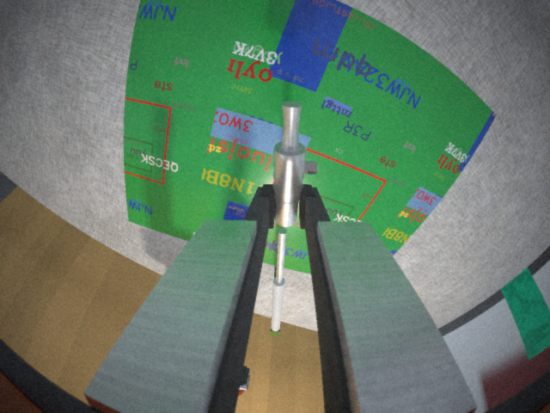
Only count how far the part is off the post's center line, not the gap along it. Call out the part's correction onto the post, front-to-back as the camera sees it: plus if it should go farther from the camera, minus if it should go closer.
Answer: +11 mm
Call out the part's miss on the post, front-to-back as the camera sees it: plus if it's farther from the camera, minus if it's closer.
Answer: -11 mm
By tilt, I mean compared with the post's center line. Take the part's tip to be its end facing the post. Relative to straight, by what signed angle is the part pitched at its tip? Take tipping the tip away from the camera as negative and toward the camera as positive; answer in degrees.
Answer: -6°
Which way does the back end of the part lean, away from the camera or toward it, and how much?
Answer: Toward the camera, 6 degrees.
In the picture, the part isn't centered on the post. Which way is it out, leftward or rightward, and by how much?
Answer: Rightward, 1 mm
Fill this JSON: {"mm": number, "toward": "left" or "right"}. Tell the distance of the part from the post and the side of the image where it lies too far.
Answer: {"mm": 1, "toward": "right"}
